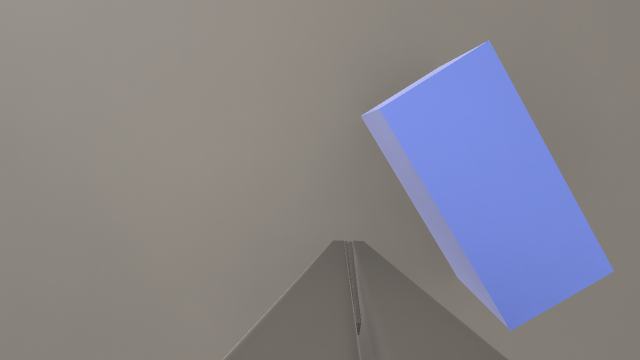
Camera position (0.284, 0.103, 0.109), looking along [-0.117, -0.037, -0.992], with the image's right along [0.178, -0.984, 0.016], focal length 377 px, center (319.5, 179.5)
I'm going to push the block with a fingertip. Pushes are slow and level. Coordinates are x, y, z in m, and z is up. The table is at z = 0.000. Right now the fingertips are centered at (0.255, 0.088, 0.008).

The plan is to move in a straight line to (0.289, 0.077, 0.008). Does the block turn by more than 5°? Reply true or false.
true

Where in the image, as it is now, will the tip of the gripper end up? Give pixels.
(414, 130)

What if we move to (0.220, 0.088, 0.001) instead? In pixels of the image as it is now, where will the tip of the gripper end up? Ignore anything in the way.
(326, 348)
